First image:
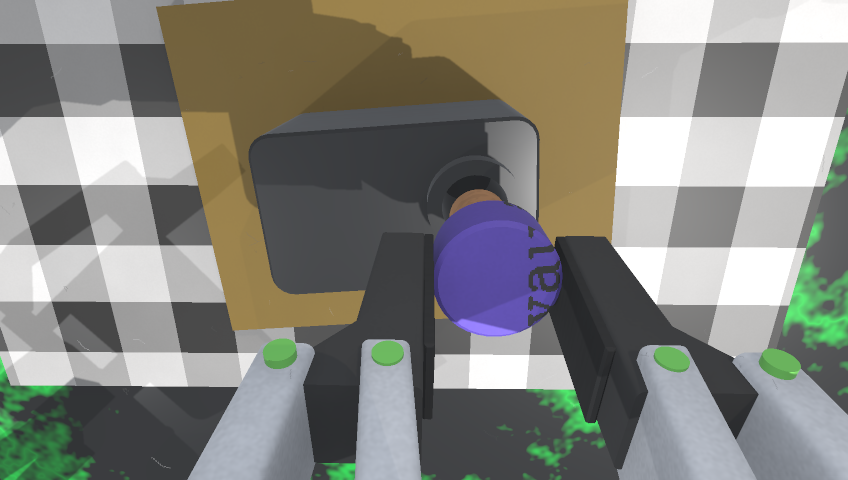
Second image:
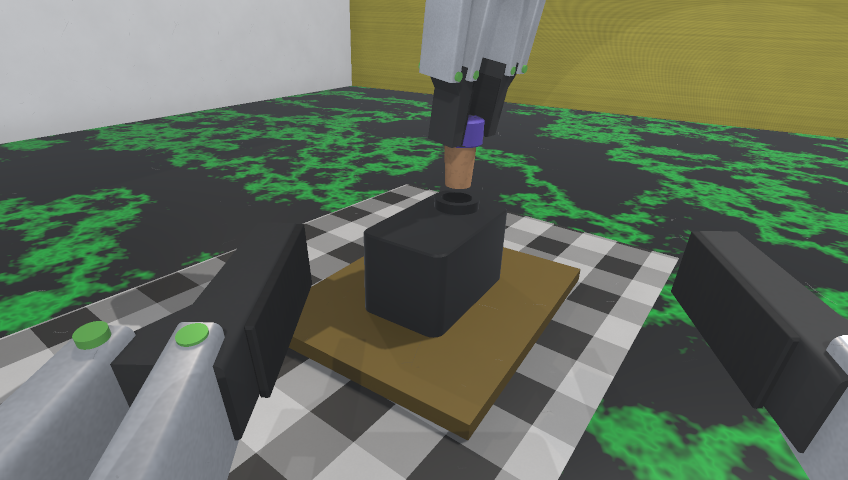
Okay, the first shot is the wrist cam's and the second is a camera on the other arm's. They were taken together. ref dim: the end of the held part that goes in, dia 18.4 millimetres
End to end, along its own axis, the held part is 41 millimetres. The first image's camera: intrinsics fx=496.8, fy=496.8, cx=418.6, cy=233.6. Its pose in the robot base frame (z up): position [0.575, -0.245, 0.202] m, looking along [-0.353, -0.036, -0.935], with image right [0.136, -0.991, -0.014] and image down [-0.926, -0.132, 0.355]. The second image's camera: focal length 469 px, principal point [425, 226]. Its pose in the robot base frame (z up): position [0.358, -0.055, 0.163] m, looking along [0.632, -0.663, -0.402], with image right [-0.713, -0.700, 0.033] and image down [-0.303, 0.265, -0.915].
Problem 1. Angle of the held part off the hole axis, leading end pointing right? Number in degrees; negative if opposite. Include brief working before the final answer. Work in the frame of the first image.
Leading end at [477, 216]
30 mm back along its center line: [491, 261]
If it were straight, that would be at [491, 261]
The difference has a component of 0.0 px right
At about 4.62 px/mm, that's 0.0 / 4.62 = 0.0 mm
Its tail end leans asin(0.0 / 30) = 0° that way
Answer: 0
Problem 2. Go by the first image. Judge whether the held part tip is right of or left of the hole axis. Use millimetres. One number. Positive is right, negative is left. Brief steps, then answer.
Leading end at [477, 216], hole at [475, 207]
Gap along the axis ≈ 8.2 mm
Pushed straight in, it lands at [475, 207]
Its miss has a component of 0.1 px right
Scale that way ≈ 3.48 px/mm
Offset = 0.1 / 3.48 = 0.0 mm
Answer: 0.0
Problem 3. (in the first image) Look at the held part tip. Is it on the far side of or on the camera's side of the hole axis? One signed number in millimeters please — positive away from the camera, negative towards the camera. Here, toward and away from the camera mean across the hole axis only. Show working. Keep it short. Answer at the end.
The first image: leading end at [477, 216], hole at [475, 207]
The second image: leading end at [457, 184], hole at [457, 197]
Let g be the gap along the axis, d the offset away from the first image's camera, and s the offset to the right in the first image
s ≈ 0.0 mm
In the first image it looks 2.7 mm out along the axis: 0.32 g + 0.95 d = 2.7
In the second image it looks 7.7 mm out along the axis: 0.94 g - 0.08 d + 0.33 s = 7.7
Solving: g = 8.2 mm, d = 0.1 mm
Answer: 0.1
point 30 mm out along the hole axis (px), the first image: [486, 246]
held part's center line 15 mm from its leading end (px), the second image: [459, 161]
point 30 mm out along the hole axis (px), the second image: [460, 149]
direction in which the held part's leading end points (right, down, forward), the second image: [-0.03, 0.92, 0.40]
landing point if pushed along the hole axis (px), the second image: [457, 197]
